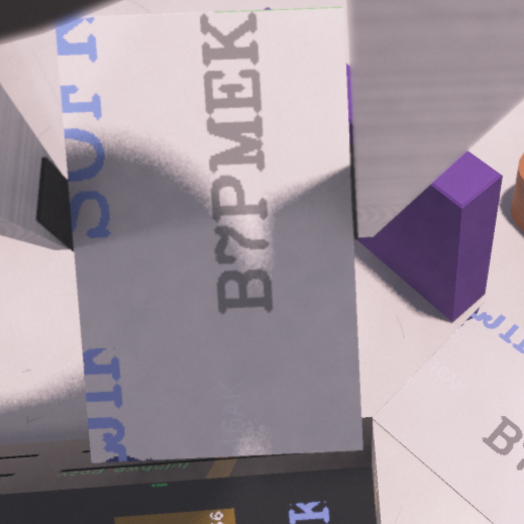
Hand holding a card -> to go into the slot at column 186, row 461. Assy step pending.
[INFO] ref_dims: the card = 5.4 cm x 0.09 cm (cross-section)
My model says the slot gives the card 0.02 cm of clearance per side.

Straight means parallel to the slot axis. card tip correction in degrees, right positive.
2.2
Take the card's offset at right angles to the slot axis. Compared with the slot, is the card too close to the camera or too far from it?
Too close
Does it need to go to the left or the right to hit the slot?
left
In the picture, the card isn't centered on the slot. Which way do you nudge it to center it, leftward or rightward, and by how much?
Leftward, 8.5 mm
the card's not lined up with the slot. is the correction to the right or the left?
to the left
